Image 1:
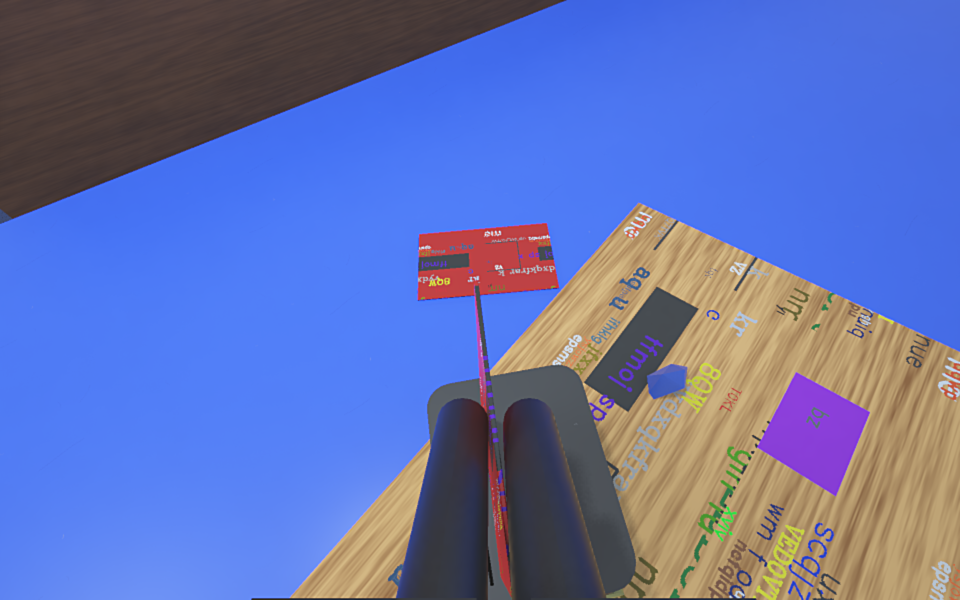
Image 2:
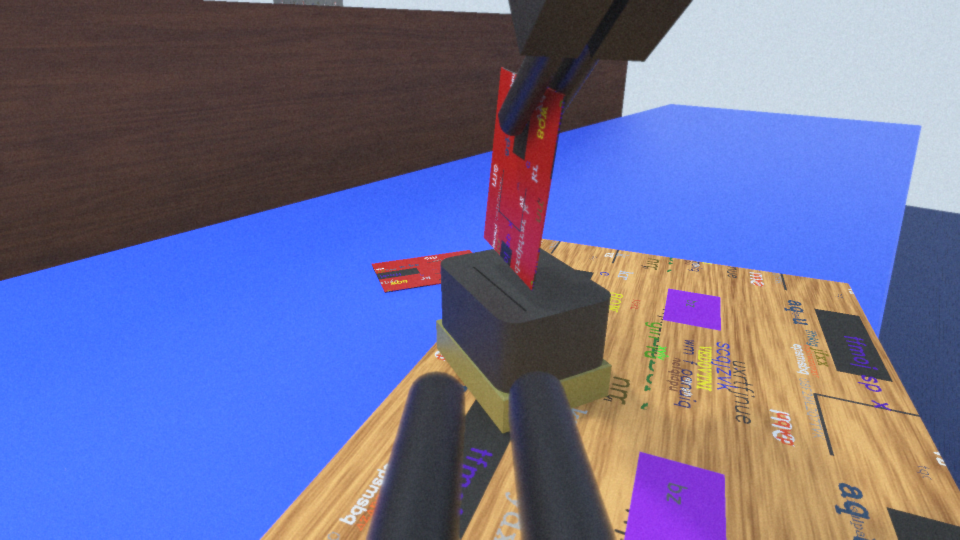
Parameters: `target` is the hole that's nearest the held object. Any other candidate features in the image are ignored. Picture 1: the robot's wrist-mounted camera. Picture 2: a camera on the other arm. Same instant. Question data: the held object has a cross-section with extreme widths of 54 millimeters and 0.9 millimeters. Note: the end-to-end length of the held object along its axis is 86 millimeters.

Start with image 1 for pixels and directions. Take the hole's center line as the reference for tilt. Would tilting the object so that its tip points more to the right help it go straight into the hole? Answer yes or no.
yes
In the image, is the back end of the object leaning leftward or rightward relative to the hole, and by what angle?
Rightward, 3°
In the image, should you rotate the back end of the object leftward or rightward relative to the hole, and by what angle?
Leftward, 3°
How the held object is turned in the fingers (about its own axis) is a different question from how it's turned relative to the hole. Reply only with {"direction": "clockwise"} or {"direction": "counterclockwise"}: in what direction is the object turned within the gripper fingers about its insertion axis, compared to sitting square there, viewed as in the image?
{"direction": "counterclockwise"}
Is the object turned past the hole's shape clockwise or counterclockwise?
clockwise
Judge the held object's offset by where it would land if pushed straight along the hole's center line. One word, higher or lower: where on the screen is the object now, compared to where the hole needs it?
higher
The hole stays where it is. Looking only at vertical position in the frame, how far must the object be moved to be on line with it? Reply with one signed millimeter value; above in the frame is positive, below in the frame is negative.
-2 mm
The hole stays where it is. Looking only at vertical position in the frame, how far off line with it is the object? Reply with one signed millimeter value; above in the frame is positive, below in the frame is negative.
+2 mm
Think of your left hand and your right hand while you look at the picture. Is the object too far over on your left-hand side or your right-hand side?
It's too far over on the right-hand side.
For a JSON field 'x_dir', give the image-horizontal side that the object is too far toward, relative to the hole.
right
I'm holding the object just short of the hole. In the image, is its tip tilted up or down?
Up
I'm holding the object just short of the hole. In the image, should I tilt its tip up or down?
Down
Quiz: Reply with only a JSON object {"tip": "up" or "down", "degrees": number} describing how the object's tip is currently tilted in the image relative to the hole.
{"tip": "up", "degrees": 7}
